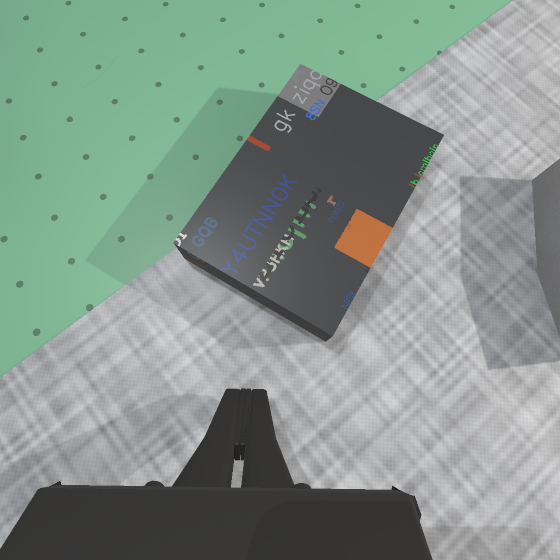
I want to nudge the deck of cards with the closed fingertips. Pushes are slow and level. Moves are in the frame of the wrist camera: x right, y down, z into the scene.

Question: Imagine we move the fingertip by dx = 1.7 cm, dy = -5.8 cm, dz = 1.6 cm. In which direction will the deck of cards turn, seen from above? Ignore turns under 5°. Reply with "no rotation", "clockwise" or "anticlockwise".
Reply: no rotation
